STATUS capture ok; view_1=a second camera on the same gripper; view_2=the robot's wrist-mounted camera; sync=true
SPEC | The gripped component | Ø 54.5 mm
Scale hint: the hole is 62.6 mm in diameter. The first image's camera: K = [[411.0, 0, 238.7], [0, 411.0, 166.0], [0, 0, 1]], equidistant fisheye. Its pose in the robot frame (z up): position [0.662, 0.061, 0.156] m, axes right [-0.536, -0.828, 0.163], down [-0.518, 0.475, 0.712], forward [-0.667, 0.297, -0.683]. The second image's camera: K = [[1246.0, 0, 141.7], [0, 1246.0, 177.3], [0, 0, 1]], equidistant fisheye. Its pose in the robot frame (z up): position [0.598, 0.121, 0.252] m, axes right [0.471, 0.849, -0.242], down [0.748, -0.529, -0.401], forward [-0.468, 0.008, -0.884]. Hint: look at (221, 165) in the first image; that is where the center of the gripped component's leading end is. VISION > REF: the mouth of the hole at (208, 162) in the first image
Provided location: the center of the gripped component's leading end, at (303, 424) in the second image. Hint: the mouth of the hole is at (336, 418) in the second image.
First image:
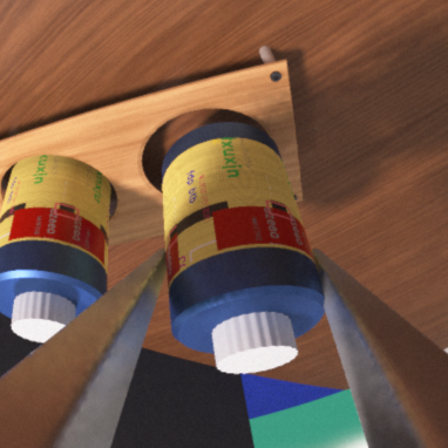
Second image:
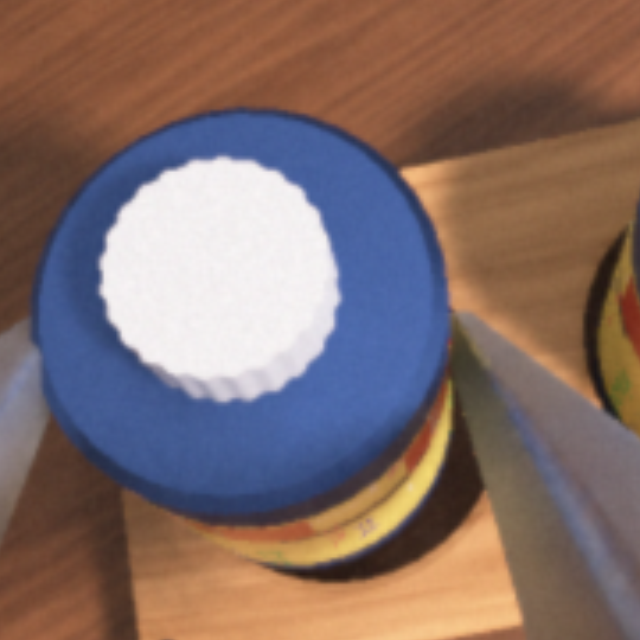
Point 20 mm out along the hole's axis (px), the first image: (213, 194)
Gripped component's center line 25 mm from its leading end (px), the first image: (229, 207)
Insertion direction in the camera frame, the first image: [-0.16, -0.71, 0.68]
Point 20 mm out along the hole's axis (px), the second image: (325, 393)
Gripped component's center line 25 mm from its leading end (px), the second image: (286, 394)
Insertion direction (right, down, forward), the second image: [0.24, 0.40, 0.88]
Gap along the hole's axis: 5 mm
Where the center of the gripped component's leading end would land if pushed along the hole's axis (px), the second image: (306, 430)
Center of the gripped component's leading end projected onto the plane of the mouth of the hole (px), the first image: (219, 157)
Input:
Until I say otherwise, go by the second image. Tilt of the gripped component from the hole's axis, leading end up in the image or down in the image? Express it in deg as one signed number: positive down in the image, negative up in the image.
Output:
-1
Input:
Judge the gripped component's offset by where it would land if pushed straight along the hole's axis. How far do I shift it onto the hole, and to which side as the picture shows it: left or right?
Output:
6 mm to the right
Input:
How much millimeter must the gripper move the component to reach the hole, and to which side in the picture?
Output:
6 mm to the right
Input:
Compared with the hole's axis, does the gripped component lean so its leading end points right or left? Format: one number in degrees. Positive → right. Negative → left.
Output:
0
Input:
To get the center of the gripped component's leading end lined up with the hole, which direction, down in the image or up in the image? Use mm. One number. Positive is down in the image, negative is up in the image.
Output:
-2
